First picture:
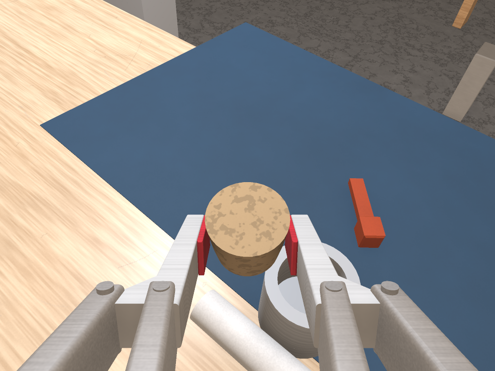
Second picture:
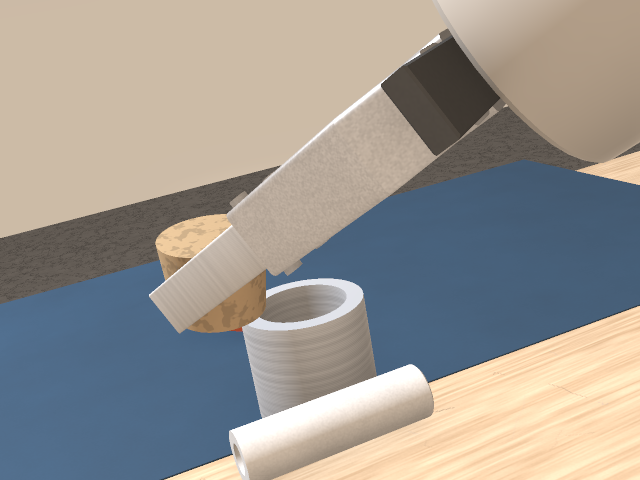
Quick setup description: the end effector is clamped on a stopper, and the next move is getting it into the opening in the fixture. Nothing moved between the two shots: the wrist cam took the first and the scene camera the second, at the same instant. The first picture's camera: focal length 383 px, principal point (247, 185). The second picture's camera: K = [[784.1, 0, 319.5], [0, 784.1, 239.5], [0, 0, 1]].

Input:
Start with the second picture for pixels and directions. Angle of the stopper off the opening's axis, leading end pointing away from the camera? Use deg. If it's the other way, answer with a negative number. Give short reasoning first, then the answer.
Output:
Leading end at (221, 309)
20 mm back along its center line: (212, 252)
If it were straight, that would be at (208, 250)
The difference has a component of 2.2 px closer to the camera
At about 0.97 px/mm, that's 2.2 / 0.97 = 2.3 mm
Its upper end leans asin(2.3 / 20) = 7° that way, so its leading end points farther from the camera
=> +7
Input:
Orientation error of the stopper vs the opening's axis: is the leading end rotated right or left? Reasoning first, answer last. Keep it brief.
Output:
Leading end at (221, 309)
20 mm back along its center line: (212, 252)
If it were straight, that would be at (208, 250)
The difference has a component of 4.1 px right
At about 3.28 px/mm, that's 4.1 / 3.28 = 1.2 mm
Its upper end leans asin(1.2 / 20) = 3° that way, so its leading end points left
=> left
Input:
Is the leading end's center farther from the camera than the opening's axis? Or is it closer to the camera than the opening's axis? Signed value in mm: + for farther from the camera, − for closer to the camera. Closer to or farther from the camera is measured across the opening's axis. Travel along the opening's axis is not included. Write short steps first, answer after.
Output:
The second picture: leading end at (221, 309), opening at (301, 302)
The first picture: leading end at (247, 246), opening at (312, 281)
Let g be the gap along the axis, d the offset away from the second picture's camera, and s the offset to the right in the second picture
s ≈ -26.1 mm
In the second picture it looks 2.5 mm out along the axis: 0.93 g + 0.37 d + 0.02 s = 2.5
In the first picture it looks 2.4 mm out along the axis: 0.49 g + 0.76 d - 0.42 s = 2.4
Solving: g = 10.4 mm, d = -18.0 mm
=> -18.0
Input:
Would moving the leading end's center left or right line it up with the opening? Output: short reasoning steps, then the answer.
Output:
Leading end at (221, 309), opening at (301, 302)
Gap along the axis ≈ 10.5 mm
Pushed straight in, it lands at (228, 339)
Its miss has a component of 78.6 px left
Scale that way ≈ 3.02 px/mm
Offset = 78.6 / 3.02 = 26.0 mm
=> right
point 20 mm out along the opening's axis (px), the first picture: (321, 258)
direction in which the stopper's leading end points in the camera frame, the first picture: [0.00, 0.56, 0.83]
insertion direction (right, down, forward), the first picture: [-0.05, 0.65, 0.76]
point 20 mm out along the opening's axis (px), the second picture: (291, 248)
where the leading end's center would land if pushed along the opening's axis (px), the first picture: (246, 258)
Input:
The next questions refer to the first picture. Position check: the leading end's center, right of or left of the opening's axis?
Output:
left
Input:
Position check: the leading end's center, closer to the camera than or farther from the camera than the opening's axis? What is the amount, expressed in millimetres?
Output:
farther, 2.6 mm
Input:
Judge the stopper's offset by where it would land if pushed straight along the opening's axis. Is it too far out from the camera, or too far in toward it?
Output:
Too far out from the camera, 2.6 mm.
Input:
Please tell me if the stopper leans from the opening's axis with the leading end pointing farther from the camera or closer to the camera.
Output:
farther
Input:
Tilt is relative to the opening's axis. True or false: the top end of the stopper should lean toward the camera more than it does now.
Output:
False
